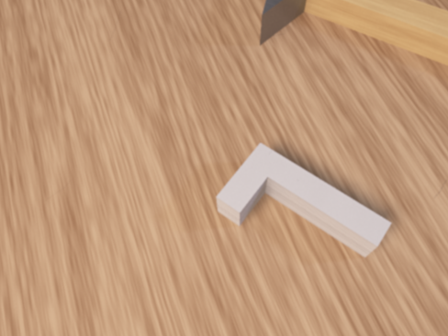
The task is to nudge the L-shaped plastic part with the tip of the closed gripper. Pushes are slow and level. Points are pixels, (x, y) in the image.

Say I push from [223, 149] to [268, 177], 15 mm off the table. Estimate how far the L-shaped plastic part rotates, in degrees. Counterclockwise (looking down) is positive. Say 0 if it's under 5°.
0
